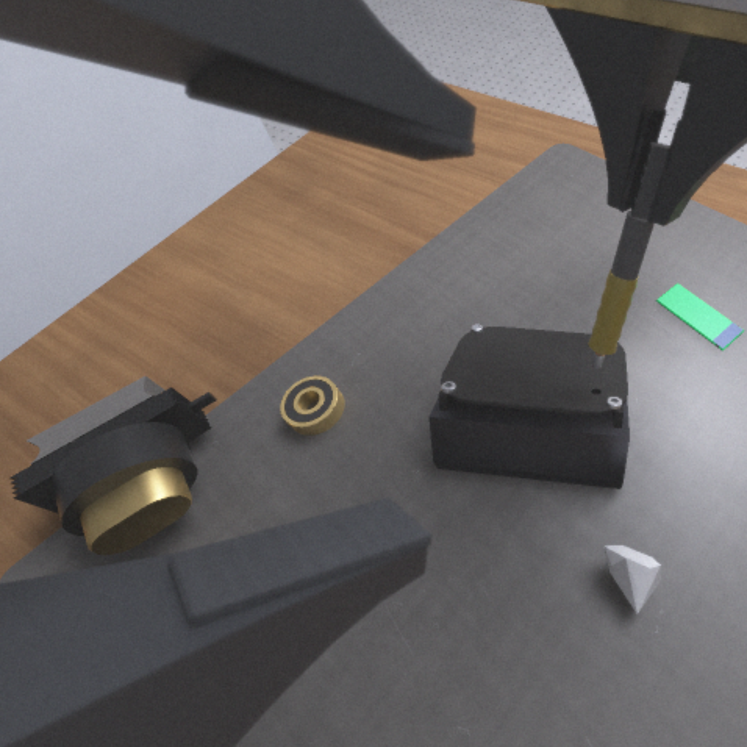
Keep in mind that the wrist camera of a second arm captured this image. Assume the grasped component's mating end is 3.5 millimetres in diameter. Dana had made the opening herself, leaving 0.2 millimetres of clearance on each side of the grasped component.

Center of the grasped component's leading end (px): [596, 366]
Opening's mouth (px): [596, 391]
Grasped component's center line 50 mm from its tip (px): [635, 236]
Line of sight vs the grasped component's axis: 55 degrees
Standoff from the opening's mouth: 11.9 mm
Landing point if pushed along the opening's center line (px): [593, 393]
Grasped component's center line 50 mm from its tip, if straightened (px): [609, 229]

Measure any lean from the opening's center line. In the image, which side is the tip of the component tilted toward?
Left

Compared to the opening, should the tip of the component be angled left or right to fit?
Right.

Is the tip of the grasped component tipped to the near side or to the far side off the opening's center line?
Far side
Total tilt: 10 degrees
